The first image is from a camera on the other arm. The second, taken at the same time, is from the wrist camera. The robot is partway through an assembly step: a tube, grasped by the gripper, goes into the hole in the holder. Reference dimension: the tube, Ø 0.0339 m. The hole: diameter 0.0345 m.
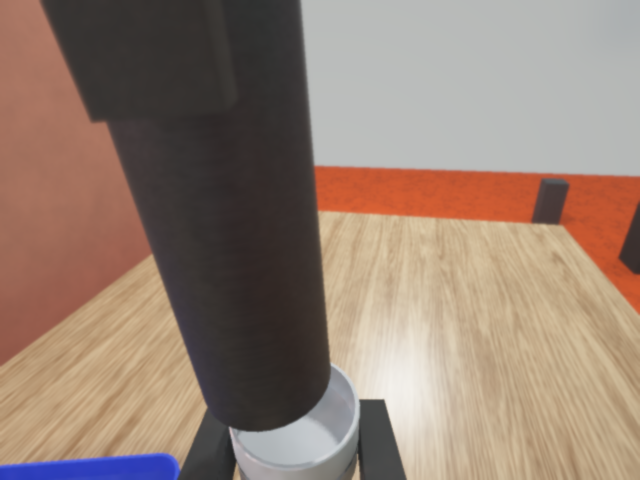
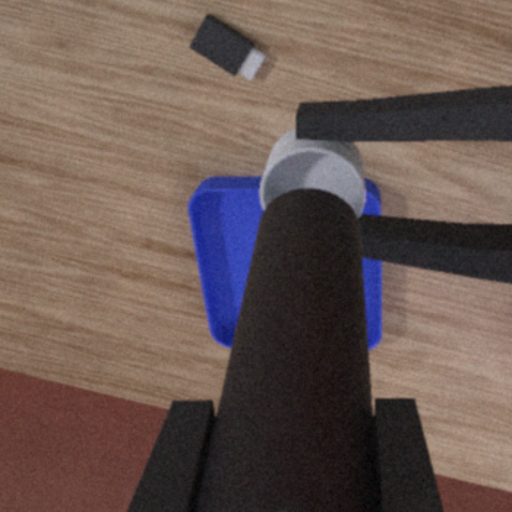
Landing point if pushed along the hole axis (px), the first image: (271, 402)
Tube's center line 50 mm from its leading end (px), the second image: (301, 347)
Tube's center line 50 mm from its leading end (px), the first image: (232, 200)

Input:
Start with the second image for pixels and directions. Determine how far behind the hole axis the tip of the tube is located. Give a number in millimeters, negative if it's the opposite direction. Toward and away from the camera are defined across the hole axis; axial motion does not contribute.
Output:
+6
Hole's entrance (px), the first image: (294, 402)

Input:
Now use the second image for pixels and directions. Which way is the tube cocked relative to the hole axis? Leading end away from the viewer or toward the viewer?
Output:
Toward

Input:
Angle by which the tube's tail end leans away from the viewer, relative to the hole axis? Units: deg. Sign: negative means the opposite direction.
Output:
+3
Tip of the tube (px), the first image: (267, 371)
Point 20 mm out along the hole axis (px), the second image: (308, 227)
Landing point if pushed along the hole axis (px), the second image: (311, 212)

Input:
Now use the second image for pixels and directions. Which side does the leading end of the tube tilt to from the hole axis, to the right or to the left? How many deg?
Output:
Left, 2 deg
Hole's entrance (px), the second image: (312, 196)
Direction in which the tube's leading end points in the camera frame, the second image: [0.00, -0.46, 0.89]
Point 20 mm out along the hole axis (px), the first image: (289, 351)
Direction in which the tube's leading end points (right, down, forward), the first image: [0.07, 0.86, 0.50]
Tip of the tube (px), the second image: (309, 231)
